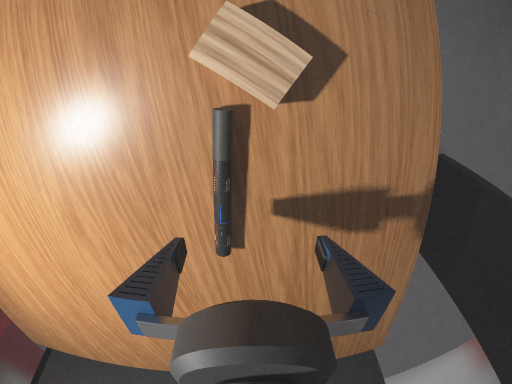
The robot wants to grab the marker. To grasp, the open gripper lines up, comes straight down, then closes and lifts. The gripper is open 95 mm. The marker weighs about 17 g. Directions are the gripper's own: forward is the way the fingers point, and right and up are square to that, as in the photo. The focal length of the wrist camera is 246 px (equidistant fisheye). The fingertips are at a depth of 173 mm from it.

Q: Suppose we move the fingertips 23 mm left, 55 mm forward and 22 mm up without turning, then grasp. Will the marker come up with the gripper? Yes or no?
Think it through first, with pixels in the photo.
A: Open fingertips: (170, 185) and (278, 183)
Their height above the table: 7 mm
Way in: clear.
The fingers overlap it by 9 mm from their tips.
Width at the pads: 16 mm
Once gripped, the pads press on it head-on.
Weight: about 17 g
Center of mass: (222, 190), 5 mm horizontally from the middle of where it's gripped
The pads can hold that.
Answer: Yes

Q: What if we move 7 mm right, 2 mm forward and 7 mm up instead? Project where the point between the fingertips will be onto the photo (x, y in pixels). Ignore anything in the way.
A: (259, 236)

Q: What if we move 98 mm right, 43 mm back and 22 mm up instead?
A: (411, 252)
